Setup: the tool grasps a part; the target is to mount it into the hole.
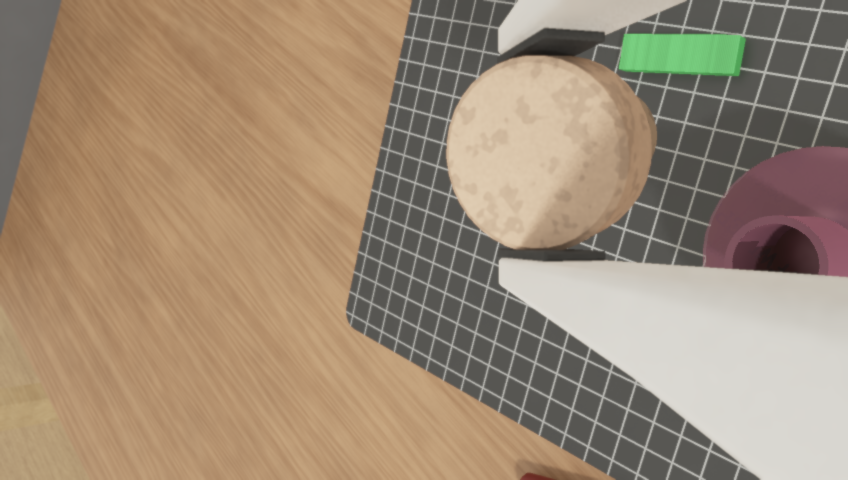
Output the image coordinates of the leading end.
[608, 136]

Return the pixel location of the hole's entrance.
[774, 264]

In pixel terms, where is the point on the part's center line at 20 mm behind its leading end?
[570, 146]

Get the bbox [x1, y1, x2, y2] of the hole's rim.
[732, 223, 819, 305]

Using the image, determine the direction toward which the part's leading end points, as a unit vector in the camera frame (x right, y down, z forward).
[0.53, -0.20, 0.82]

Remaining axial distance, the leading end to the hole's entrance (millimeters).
80.2 mm

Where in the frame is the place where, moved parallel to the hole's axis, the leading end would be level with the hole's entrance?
[746, 162]

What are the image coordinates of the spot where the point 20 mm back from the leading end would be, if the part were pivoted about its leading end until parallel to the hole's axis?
[554, 126]

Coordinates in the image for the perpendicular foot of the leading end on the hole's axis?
[644, 281]

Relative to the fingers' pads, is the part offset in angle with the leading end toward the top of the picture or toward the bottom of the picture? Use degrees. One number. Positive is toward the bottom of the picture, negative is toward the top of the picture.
-11

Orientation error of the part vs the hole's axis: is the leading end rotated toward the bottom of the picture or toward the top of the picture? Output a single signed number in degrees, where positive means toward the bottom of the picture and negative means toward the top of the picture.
-10

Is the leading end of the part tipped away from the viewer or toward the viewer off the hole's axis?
Away

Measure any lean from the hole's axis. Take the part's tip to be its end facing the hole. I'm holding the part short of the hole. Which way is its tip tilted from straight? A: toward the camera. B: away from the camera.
B

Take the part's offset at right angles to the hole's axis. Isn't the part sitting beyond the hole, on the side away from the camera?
Yes

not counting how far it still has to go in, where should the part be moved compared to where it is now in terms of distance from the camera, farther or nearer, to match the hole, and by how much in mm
nearer, 8.9 mm
